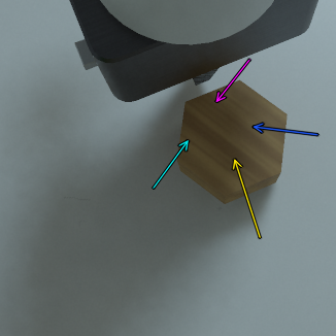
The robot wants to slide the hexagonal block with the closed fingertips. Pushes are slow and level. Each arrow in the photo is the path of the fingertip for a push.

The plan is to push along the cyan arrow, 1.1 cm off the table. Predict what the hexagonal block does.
It slides, and turns clockwise by about 20° (seen from above).
